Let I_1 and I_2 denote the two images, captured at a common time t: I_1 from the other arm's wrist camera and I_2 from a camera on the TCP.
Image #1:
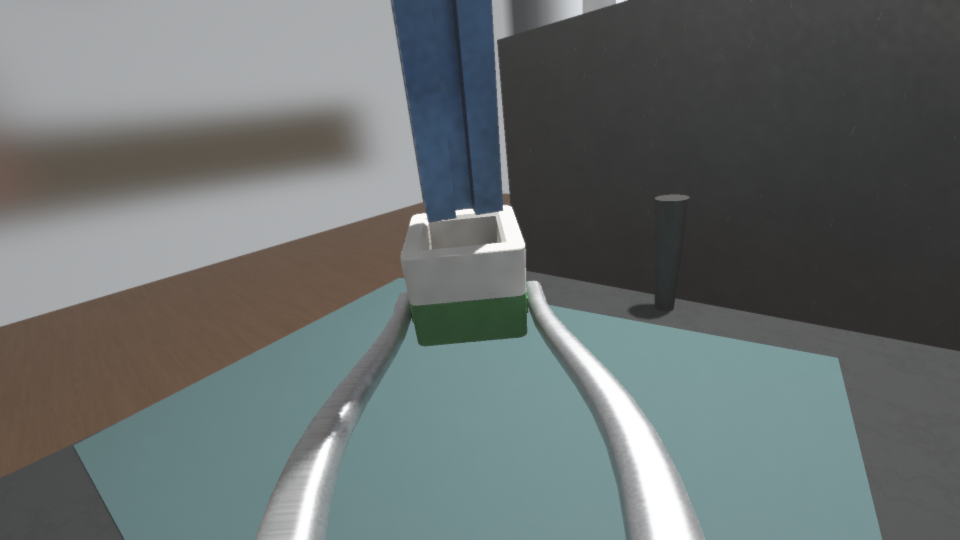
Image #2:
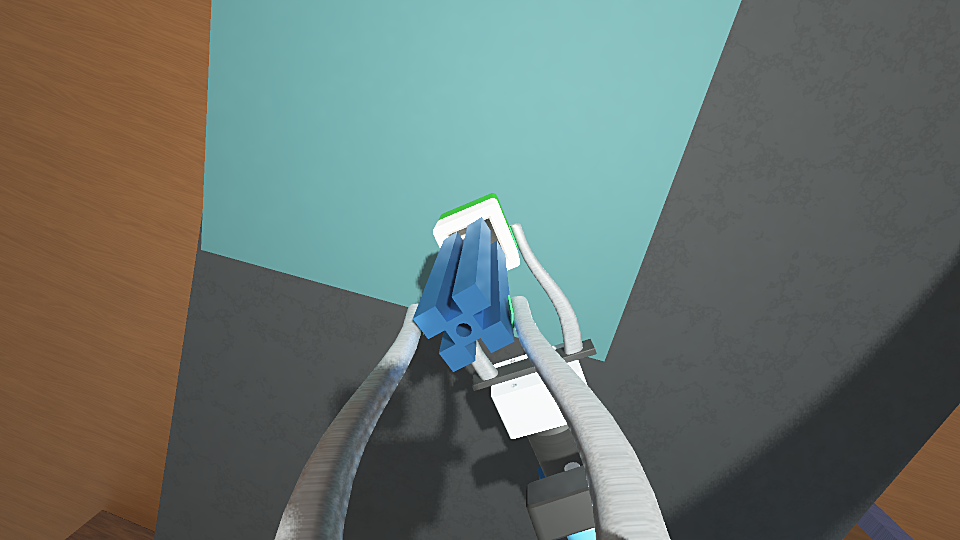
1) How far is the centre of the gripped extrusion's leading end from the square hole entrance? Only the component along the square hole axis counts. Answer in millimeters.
9.6 mm
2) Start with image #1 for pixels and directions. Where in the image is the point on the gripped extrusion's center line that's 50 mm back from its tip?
[445, 72]
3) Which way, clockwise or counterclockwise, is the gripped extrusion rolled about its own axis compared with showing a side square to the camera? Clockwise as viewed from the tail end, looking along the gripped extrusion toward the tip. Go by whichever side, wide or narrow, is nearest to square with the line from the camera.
counterclockwise
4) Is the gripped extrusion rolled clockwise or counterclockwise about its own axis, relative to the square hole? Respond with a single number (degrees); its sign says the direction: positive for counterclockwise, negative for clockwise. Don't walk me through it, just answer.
+9
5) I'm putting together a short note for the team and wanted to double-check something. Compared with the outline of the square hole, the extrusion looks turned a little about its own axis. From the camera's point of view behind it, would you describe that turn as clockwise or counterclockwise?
Counterclockwise
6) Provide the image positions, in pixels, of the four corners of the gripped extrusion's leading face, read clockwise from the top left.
[422, 199], [486, 189], [503, 211], [428, 222]
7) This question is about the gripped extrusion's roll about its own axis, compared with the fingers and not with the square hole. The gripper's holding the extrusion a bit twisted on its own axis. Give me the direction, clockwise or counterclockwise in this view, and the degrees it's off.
Counterclockwise, 28°
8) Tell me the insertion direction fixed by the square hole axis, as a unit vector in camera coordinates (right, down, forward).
[0.09, 0.87, 0.49]
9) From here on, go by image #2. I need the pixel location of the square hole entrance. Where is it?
[476, 247]
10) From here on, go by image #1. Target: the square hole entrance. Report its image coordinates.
[461, 229]
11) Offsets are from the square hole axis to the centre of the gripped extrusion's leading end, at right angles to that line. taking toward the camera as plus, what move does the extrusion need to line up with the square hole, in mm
+3.8 mm
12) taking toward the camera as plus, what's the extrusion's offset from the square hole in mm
-3.8 mm
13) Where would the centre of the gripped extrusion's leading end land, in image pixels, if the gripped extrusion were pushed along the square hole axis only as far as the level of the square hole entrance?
[462, 225]
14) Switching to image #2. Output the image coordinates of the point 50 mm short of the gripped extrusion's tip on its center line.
[470, 275]
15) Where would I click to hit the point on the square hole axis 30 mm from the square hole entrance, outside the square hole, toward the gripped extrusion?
[475, 262]
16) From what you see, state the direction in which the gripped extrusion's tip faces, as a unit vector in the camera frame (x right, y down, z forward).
[0.05, -0.37, 0.93]
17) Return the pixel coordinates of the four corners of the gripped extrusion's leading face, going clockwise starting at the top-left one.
[443, 239], [481, 216], [505, 254], [467, 275]
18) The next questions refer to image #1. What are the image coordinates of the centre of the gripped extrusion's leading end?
[460, 204]
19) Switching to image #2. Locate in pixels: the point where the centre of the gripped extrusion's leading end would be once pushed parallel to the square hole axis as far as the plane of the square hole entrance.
[475, 242]
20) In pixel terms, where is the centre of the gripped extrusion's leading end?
[474, 246]
